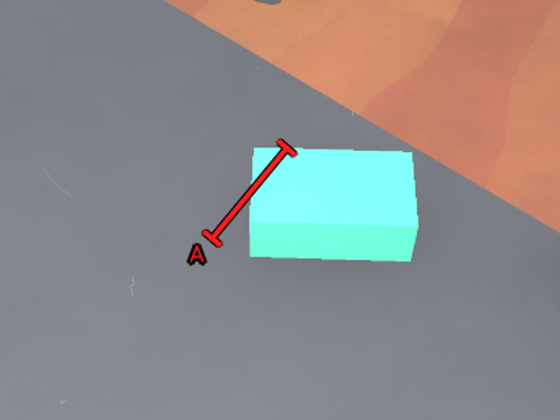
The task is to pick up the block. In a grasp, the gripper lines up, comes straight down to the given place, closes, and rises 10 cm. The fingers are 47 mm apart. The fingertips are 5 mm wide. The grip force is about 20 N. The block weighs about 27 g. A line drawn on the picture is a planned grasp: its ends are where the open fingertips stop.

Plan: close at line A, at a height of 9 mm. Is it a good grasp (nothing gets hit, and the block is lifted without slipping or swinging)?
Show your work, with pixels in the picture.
Open fingertips: (212, 238) and (286, 148)
Way in: clear.
The fingers overlap it by 9 mm from their tips.
They meet a corner or a slope.
That's too steep for friction to hold.
Answer: No.
